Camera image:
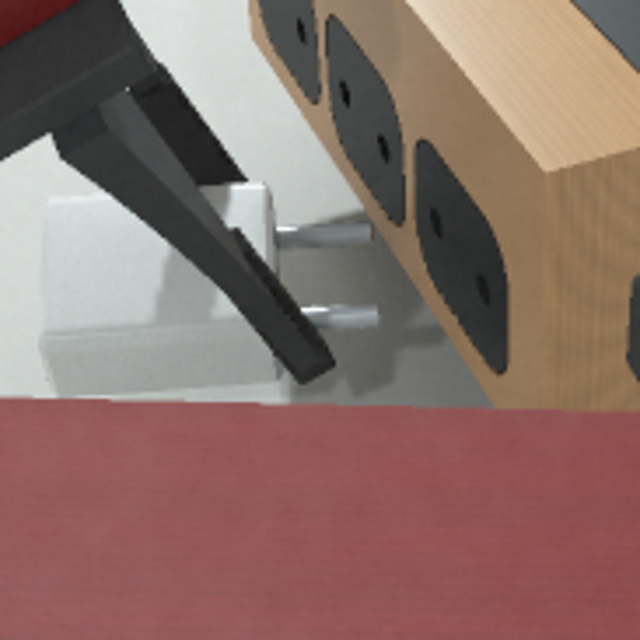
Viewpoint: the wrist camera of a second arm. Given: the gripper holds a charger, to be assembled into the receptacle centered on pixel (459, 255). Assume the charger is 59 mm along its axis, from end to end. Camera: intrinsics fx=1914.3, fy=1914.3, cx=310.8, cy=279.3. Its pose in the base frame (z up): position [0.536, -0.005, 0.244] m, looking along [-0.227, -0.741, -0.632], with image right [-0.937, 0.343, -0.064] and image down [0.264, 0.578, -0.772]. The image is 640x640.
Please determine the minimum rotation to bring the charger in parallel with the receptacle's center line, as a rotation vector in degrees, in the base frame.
[0, 0, 18]

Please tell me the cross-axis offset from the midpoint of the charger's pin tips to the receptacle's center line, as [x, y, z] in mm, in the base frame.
[0.0, 24.4, 19.6]

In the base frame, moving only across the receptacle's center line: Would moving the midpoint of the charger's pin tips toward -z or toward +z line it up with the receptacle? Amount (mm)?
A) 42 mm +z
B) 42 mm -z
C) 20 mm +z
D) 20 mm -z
C

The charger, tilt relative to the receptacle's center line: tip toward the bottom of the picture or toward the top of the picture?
down

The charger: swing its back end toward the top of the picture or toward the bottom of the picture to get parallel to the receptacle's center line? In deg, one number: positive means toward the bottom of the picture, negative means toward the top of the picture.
11

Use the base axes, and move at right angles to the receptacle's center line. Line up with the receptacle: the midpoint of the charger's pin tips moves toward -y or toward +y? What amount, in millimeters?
24 mm +y

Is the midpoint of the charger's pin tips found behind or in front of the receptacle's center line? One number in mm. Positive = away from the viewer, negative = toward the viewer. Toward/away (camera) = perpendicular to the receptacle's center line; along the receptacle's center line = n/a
31

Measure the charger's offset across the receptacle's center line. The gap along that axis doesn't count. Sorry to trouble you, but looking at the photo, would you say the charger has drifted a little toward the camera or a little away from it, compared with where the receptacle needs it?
away

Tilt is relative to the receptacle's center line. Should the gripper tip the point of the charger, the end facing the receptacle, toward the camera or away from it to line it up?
Away from it

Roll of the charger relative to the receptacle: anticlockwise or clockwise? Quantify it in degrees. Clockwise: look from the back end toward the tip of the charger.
12 degrees clockwise

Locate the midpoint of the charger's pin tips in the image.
(377,271)

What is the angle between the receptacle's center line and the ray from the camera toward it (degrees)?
72

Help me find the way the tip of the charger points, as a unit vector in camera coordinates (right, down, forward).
[1.00, -0.08, -0.02]

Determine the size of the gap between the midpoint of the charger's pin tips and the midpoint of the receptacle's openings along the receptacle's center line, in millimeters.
6

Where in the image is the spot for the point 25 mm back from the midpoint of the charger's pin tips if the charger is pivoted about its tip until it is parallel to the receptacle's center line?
(243,309)

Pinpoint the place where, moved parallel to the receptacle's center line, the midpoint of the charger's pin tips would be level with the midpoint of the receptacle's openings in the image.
(406,263)
